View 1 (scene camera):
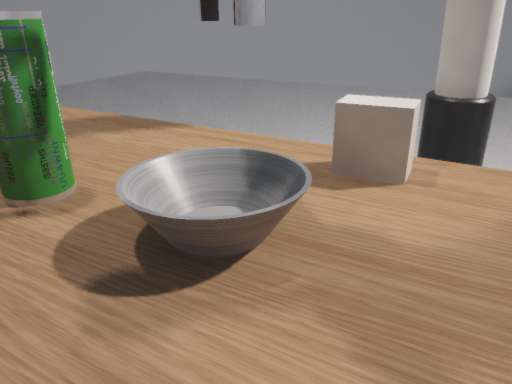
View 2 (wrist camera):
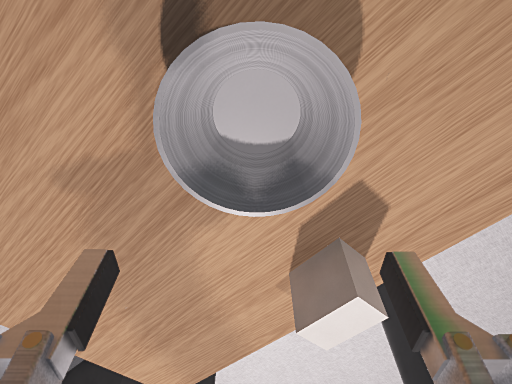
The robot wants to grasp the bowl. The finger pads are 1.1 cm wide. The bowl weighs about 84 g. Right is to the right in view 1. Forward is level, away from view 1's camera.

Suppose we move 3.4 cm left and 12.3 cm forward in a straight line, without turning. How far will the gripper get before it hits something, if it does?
All the way
